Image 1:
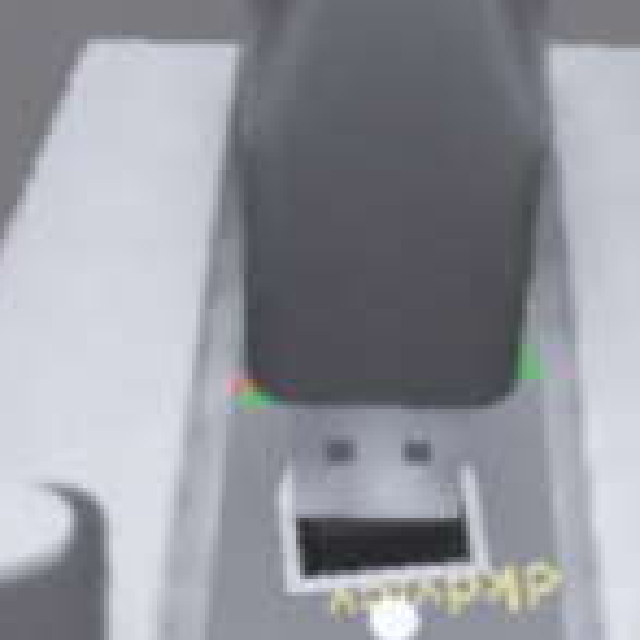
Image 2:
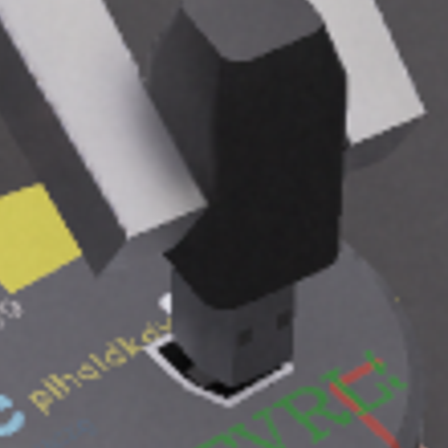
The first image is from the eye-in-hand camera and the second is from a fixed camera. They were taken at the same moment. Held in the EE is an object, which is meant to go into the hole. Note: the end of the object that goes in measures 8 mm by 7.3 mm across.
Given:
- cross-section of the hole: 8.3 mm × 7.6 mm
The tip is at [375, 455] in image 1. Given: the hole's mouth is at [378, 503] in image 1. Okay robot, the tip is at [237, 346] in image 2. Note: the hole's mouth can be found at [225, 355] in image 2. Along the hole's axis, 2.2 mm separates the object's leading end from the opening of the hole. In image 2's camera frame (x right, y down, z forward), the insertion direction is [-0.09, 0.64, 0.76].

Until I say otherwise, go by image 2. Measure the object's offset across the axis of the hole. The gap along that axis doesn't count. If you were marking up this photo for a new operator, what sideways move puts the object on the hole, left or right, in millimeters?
Left, 0.9 mm
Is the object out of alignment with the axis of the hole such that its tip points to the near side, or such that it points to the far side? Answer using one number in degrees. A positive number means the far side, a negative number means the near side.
1
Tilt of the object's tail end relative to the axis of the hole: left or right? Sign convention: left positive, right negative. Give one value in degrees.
1
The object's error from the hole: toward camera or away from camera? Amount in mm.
Toward camera, 1.0 mm.
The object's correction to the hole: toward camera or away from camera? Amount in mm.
Away from camera, 1.0 mm.
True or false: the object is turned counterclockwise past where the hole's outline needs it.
False
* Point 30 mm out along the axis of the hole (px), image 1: [381, 102]
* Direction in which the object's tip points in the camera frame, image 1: [-0.04, 0.69, 0.72]
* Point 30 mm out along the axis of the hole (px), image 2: [243, 90]
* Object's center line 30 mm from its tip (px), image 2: [248, 84]
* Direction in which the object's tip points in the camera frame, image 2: [-0.07, 0.63, 0.77]
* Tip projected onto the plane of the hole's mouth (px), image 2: [236, 365]
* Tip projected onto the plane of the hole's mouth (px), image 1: [375, 480]
